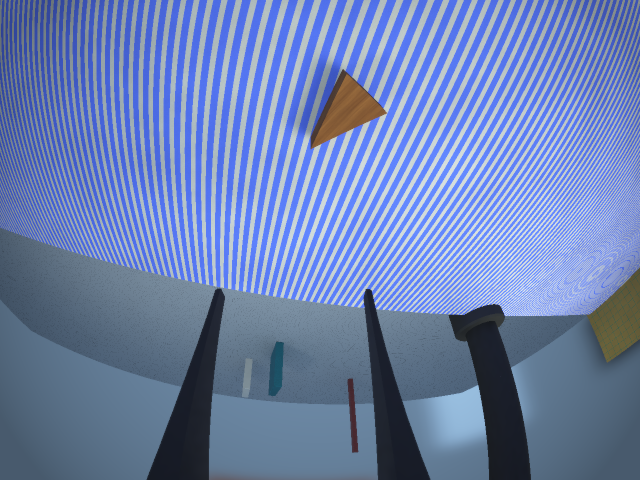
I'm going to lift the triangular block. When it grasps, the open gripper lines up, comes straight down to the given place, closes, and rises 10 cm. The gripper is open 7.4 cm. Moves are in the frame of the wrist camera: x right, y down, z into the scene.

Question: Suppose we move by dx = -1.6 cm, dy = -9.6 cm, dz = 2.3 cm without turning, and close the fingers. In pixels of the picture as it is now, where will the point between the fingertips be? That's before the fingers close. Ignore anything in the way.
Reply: [271, 131]

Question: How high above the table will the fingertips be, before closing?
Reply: 0.6 cm

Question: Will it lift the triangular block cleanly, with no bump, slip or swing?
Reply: No.
